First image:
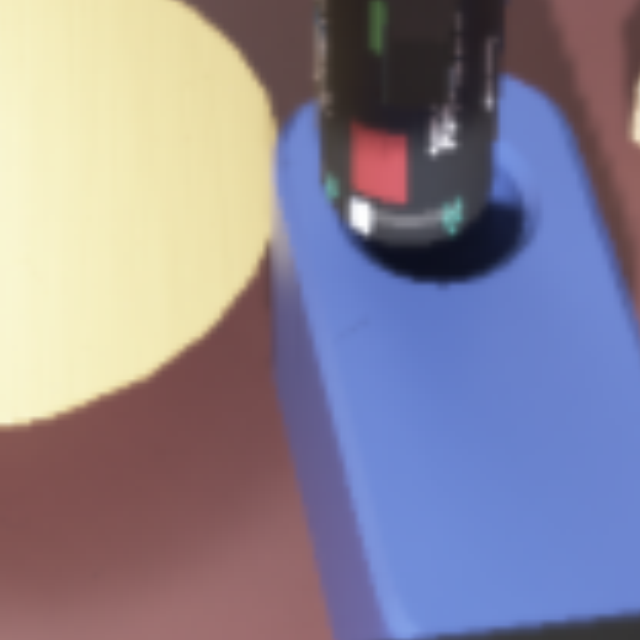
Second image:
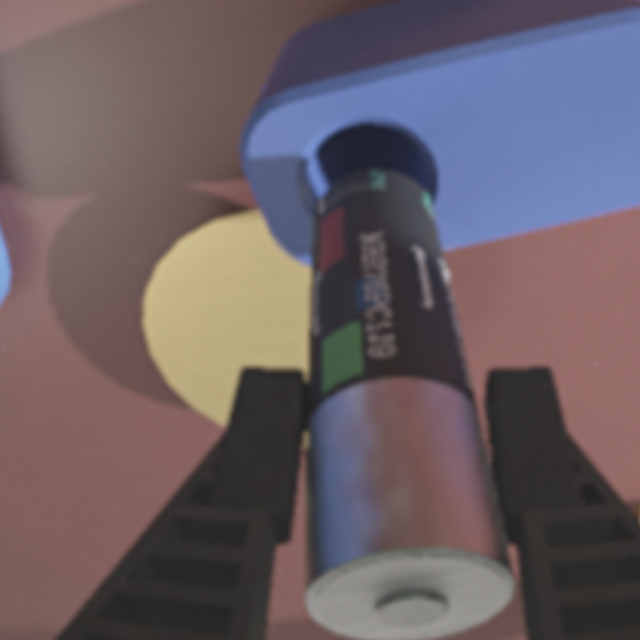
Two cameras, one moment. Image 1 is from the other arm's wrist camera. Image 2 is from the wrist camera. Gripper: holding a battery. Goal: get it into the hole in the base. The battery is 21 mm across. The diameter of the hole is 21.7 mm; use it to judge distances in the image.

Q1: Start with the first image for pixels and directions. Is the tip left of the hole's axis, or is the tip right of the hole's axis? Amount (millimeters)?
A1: 4.0 mm left
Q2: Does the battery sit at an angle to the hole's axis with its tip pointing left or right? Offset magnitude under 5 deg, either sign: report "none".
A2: none
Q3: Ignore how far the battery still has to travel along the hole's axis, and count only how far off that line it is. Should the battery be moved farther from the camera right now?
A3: Yes
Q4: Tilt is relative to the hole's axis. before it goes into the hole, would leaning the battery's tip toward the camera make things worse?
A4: no
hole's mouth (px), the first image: (438, 200)
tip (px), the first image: (407, 171)
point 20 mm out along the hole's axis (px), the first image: (447, 95)
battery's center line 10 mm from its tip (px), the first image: (408, 123)
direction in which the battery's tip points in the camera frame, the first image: [-0.05, 0.60, 0.80]
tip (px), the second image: (373, 222)
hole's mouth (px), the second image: (367, 182)
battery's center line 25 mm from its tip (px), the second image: (382, 316)
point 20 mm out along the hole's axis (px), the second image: (362, 243)
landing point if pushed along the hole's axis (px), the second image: (374, 202)
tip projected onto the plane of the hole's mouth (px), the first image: (405, 206)
